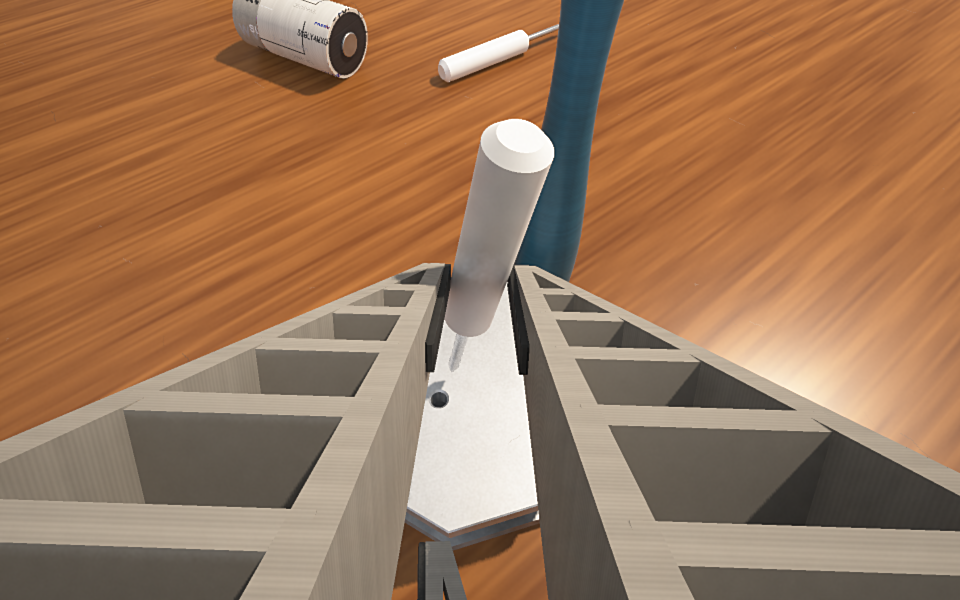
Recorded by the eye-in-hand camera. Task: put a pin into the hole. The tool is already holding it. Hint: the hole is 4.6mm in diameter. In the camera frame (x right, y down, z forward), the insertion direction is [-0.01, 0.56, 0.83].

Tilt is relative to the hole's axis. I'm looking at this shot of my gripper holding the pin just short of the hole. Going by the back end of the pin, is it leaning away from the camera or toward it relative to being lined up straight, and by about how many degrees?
Toward the camera, 2.0°
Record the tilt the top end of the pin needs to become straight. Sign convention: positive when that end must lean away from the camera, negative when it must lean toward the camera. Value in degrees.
2.0°
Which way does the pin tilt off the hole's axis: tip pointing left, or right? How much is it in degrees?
8.5° left
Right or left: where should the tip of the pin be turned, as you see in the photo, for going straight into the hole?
right
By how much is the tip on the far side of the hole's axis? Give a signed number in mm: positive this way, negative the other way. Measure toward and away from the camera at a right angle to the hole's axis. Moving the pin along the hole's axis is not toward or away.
6.2
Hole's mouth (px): [438, 398]
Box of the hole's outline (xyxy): [430, 391, 447, 406]
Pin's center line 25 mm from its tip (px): [464, 328]
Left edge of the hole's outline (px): [430, 399]
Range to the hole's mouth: 14.9 cm
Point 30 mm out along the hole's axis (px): [432, 346]
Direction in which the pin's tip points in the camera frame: [-0.16, 0.53, 0.83]
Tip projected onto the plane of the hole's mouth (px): [451, 377]
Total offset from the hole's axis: 7.5 mm
